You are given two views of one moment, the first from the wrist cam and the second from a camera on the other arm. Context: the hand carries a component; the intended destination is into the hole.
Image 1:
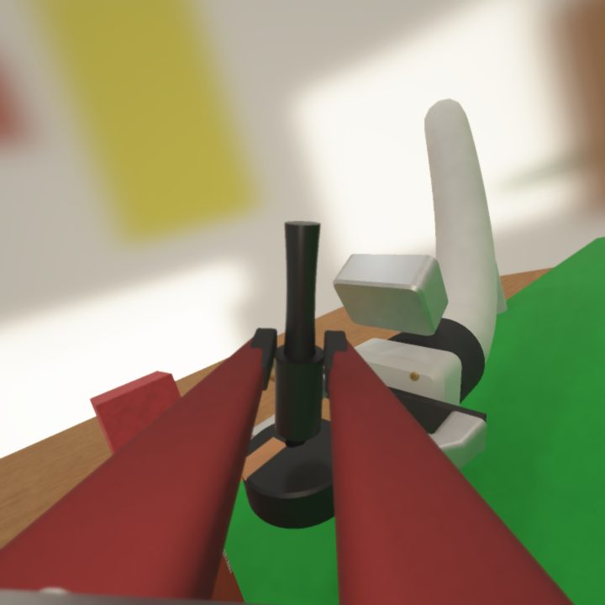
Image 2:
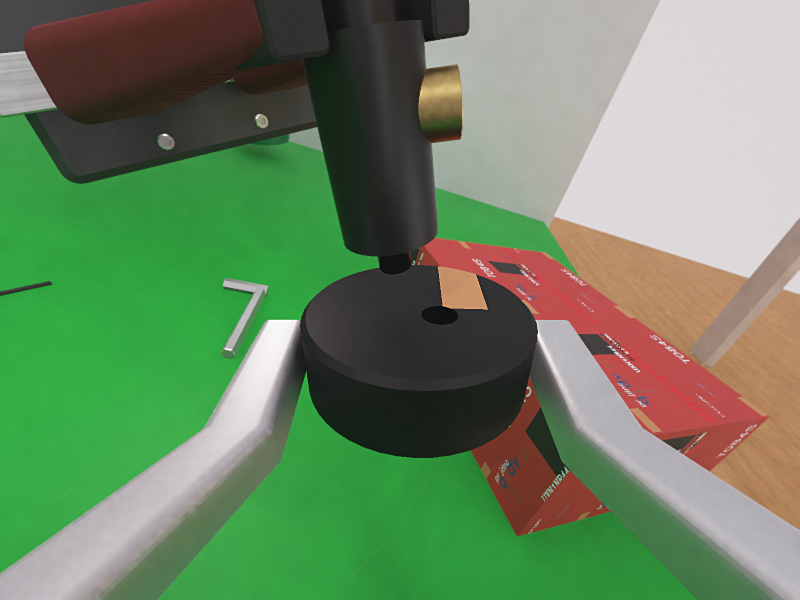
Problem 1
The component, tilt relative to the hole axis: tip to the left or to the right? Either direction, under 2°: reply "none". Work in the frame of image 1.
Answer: left
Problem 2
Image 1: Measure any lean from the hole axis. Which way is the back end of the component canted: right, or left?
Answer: It's canted right.
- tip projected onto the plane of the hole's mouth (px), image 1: (300, 457)
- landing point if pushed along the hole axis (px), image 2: (395, 301)
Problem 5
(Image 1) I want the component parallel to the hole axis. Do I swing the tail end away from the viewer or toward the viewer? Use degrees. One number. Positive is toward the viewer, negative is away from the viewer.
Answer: -1.9
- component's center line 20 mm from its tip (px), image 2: (380, 166)
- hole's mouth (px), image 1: (293, 441)
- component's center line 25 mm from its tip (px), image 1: (298, 386)
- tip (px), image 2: (395, 266)
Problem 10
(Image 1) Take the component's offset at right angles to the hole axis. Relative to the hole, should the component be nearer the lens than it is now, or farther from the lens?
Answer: Farther
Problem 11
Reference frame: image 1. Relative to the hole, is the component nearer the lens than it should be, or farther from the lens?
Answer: Nearer
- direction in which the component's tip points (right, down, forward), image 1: [-0.03, 0.94, 0.34]
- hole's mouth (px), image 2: (439, 315)
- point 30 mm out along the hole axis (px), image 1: (282, 381)
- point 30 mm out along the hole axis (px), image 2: (450, 155)
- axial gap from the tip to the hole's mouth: 8.1 mm
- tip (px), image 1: (297, 440)
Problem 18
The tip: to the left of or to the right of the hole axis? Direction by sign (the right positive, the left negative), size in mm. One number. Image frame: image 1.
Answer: 1.8
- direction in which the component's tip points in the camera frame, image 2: [0.12, 0.82, 0.55]
